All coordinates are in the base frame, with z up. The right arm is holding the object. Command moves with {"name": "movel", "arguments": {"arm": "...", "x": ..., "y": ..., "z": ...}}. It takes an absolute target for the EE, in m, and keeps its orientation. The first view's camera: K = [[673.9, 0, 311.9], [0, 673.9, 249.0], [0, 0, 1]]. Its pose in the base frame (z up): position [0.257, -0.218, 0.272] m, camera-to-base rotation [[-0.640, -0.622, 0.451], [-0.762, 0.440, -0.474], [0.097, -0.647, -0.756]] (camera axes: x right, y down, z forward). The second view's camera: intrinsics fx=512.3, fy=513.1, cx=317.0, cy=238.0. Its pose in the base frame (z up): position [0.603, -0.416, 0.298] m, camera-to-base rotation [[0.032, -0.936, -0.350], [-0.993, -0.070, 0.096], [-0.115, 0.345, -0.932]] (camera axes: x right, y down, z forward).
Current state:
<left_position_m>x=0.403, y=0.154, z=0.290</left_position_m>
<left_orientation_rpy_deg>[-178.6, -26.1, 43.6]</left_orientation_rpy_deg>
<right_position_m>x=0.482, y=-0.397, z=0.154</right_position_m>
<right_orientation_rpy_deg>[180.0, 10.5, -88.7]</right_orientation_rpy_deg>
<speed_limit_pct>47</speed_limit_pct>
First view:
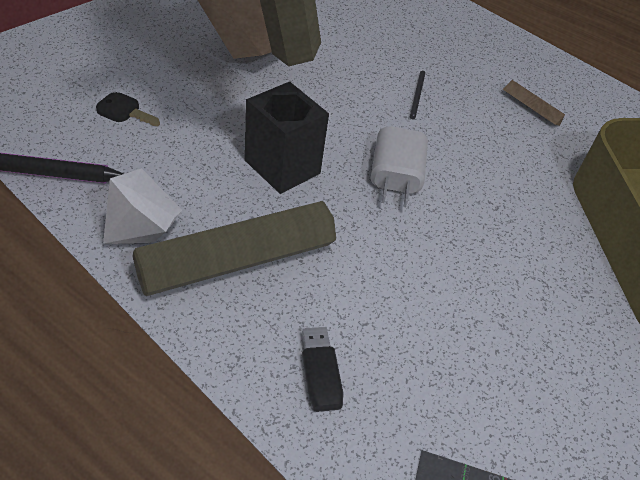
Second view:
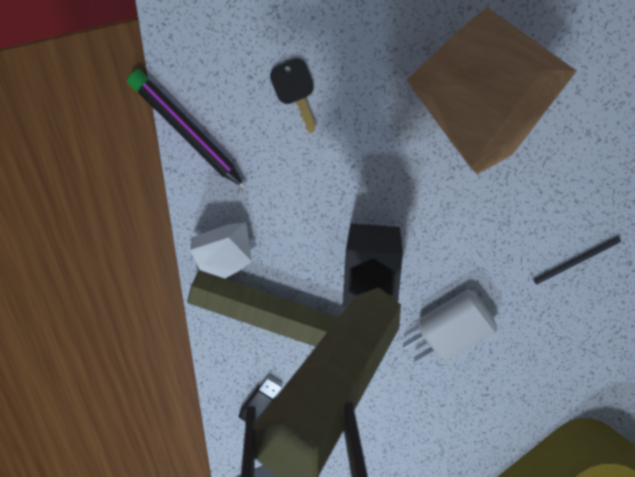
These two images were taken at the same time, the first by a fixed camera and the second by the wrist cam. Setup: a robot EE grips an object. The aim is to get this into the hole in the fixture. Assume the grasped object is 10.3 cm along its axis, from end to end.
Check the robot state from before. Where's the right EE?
x=0.482, y=-0.397, z=0.154
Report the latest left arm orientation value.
[-178.6, -26.1, 43.6]
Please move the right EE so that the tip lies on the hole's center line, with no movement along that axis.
{"name": "movel", "arguments": {"arm": "right", "x": 0.482, "y": -0.393, "z": 0.154}}
